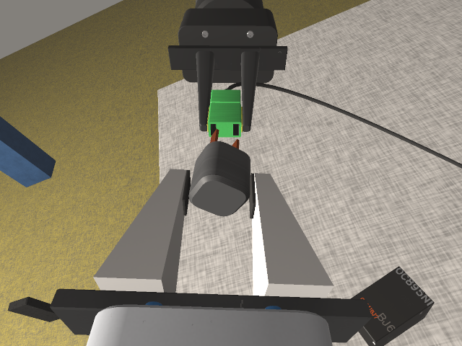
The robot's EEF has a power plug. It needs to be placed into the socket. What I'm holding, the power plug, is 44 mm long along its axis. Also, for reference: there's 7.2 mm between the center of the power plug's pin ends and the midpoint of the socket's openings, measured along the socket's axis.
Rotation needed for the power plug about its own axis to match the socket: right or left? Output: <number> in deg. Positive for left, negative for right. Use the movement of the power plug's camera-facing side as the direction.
30.5
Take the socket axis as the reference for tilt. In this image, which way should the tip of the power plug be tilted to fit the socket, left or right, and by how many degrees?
Left, 2.6 degrees
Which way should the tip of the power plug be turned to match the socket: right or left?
Left
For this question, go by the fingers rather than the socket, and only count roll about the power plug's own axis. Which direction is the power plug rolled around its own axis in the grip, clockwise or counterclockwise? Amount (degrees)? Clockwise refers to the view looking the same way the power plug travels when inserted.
Clockwise, 27.2°
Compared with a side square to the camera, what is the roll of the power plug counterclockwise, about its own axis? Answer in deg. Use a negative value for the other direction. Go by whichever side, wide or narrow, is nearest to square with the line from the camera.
-24.9
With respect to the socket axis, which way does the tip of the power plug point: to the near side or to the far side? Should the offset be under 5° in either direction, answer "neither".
neither
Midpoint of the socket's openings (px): x=224, y=129
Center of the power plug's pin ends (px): x=225, y=137
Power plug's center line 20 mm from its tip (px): x=222, y=162
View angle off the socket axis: 37.1°
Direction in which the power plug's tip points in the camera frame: [0.06, -0.71, 0.71]
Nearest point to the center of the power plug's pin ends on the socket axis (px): x=224, y=137
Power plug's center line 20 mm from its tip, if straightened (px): x=224, y=162
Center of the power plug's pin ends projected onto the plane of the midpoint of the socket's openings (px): x=225, y=129
